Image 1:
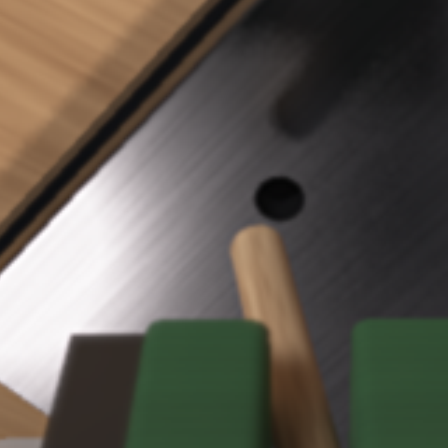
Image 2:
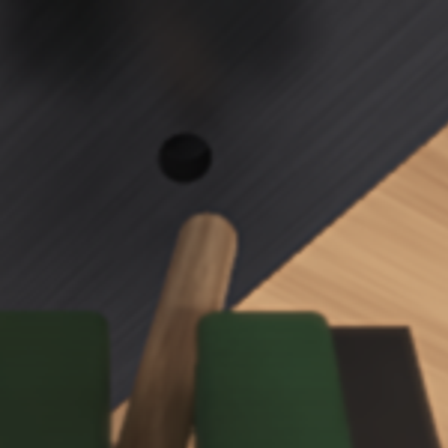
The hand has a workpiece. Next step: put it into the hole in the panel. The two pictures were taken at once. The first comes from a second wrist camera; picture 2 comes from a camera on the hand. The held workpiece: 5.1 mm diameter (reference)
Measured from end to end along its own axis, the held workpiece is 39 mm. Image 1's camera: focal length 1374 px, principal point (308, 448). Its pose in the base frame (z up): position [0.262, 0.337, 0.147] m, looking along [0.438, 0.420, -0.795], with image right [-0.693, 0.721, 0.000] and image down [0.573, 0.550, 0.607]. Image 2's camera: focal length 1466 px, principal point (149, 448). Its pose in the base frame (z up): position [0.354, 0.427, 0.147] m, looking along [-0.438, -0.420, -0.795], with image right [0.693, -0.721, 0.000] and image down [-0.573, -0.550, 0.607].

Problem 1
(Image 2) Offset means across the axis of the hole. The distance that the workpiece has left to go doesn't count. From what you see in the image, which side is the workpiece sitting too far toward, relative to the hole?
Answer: The right
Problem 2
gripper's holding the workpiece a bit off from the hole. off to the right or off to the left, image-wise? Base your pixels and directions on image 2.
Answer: to the right
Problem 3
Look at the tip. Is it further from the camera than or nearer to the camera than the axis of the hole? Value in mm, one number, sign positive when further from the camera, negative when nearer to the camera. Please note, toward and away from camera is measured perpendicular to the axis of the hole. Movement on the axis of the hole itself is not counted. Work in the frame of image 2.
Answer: 2
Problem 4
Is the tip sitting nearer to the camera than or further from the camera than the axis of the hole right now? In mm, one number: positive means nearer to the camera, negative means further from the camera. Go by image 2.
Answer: -2
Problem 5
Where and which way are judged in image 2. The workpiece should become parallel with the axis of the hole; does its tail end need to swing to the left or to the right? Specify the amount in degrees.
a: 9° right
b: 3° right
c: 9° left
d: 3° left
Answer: a
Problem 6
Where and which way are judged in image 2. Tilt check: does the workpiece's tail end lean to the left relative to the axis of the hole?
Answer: Yes
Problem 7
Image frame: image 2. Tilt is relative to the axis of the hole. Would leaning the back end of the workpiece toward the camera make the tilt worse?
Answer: Yes
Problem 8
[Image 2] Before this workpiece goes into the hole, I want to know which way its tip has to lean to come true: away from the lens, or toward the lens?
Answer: Toward the lens
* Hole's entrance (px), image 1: (279, 199)
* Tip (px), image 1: (257, 249)
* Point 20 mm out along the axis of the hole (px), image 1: (275, 300)
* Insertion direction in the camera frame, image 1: [0.00, -0.61, 0.79]
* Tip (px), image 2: (208, 240)
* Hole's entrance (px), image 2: (185, 158)
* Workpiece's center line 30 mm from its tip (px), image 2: (157, 429)
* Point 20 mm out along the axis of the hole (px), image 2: (189, 264)
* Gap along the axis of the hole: 13 mm
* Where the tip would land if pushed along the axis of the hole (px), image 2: (203, 172)
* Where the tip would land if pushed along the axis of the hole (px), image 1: (261, 186)
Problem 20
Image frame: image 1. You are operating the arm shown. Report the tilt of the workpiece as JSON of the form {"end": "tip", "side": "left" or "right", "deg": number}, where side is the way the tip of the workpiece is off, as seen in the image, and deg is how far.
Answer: {"end": "tip", "side": "left", "deg": 9}
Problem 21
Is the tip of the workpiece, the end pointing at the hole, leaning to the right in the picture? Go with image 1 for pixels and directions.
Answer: No
